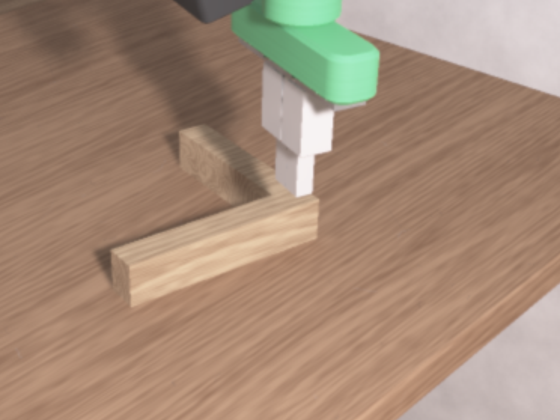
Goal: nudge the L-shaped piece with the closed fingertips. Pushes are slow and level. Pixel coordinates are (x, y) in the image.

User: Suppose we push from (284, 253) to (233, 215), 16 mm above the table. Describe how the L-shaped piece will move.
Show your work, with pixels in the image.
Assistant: In the image, it goes mostly left.
The center of mass is at (226, 212).
The push's line passes through the center of mass.
Pushing left, through the center of mass, slides it with almost no turn.
Answer: It slides along with almost no turn.
